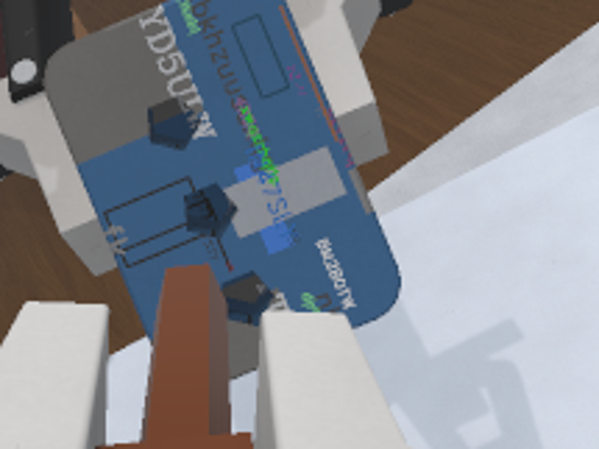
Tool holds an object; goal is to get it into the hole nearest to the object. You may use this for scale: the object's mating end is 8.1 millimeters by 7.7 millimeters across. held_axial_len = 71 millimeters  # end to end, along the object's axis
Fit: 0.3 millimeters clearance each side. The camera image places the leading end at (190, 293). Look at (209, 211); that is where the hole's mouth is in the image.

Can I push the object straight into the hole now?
Not yet. Swing the object's rear end 5° toward the top of the picture, pivoting on its leading end. Turn it 17° counterclockwise, as seen from its rear end. Move the object 2 mm right and 1 mm toward the top of the picture. Then slide it straight in.
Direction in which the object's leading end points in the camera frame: [0.01, -0.09, 1.00]
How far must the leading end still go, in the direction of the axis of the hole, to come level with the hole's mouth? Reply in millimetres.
Hard to tell from nearly end-on: about 37 to 57 mm. A look from the side would help.
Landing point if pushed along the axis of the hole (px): (195, 216)
